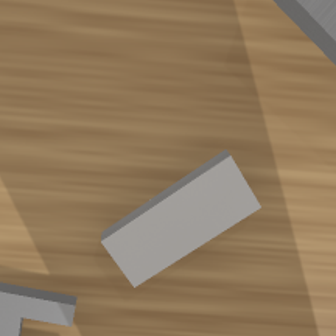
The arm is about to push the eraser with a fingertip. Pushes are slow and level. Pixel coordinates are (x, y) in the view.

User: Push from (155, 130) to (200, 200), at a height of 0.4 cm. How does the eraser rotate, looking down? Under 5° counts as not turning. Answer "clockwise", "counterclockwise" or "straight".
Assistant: clockwise
